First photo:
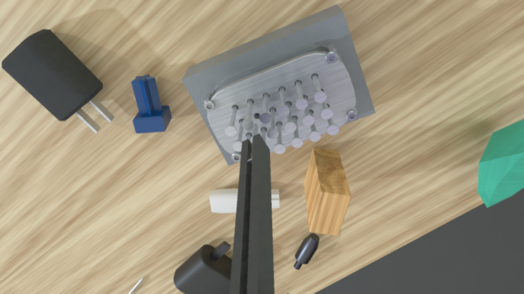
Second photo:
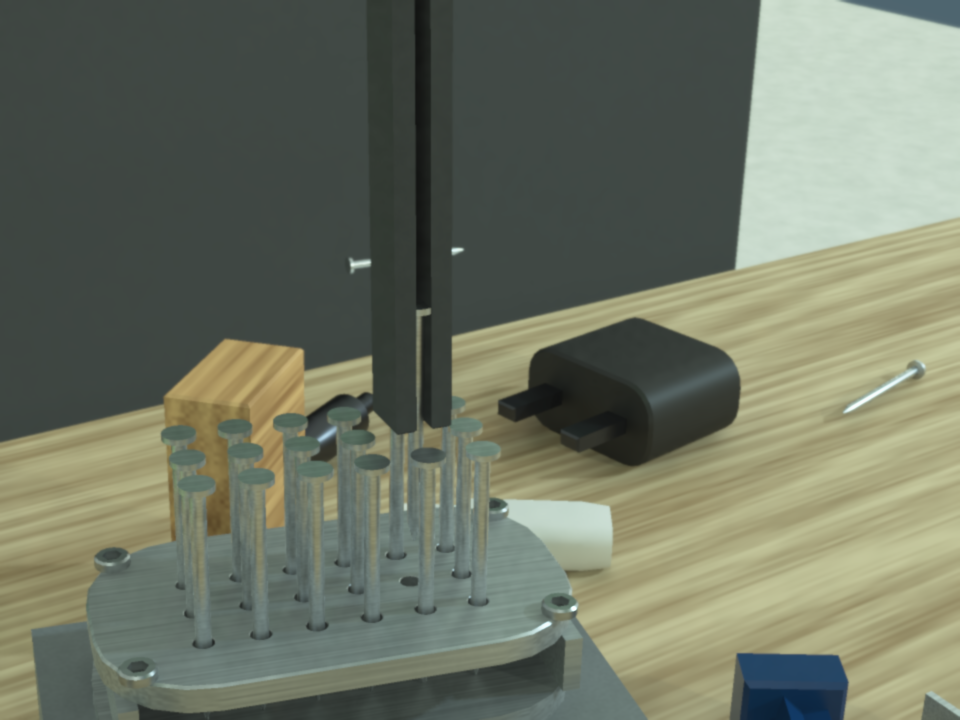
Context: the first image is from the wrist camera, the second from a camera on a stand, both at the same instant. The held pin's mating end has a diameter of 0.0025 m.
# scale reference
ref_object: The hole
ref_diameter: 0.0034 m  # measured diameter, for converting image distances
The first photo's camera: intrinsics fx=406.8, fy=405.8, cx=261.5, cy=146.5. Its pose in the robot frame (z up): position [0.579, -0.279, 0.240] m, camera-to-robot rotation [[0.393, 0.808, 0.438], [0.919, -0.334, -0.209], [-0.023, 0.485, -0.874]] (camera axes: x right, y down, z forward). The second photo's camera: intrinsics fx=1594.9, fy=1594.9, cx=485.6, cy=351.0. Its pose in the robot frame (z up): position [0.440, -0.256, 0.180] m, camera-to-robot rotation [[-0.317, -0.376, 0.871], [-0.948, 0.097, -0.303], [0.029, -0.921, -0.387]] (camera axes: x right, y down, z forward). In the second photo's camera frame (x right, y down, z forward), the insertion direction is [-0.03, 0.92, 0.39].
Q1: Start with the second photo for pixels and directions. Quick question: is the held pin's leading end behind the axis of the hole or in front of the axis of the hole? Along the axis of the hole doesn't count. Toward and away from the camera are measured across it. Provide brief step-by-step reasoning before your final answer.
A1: The second photo: tip at [414, 540], hole at [410, 580]
The first photo: tip at [255, 123], hole at [257, 116]
Let g be the gap along the axis, d the offset away from the second photo's camera, and s the offset to the right in the second photo
s ≈ 0.5 mm
In the second photo it looks 6.6 mm out along the axis: 0.86 g + 0.52 d = 6.6
In the first photo it looks 3.7 mm out along the axis: 0.42 g + 0.89 d + 0.17 s = 3.7
Solving: g = 7.3 mm, d = 0.6 mm
Answer: behind
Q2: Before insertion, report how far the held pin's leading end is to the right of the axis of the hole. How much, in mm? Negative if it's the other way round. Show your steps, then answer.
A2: Tip at [414, 540], hole at [410, 580]
Gap along the axis ≈ 7.3 mm
Pushed straight in, it lands at [413, 578]
Its miss has a component of 3.2 px to the right
Scale that way ≈ 6.03 px/mm
Offset = 3.2 / 6.03 = 0.5 mm
Answer: 0.5
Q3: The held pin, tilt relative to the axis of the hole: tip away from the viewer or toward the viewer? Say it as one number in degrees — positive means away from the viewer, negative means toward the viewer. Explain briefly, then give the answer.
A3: Tip at [414, 540]
30 mm back along its center line: [416, 373]
If it were straight, that would be at [416, 373]
The difference has a component of 0.0 px away from the viewer
At about 2.55 px/mm, that's 0.0 / 2.55 = 0.0 mm
Its back end leans asin(0.0 / 30) = 0° that way
Answer: 0
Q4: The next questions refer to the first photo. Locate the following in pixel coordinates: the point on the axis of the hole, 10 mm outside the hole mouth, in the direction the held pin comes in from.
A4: [256, 124]
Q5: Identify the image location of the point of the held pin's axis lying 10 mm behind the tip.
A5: [255, 131]
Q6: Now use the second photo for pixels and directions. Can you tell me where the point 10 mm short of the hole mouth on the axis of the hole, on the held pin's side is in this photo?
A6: [411, 527]
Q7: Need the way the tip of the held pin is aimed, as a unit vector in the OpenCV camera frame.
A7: [-0.03, 0.92, 0.39]
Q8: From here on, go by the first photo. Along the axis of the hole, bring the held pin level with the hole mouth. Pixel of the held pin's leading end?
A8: [256, 117]
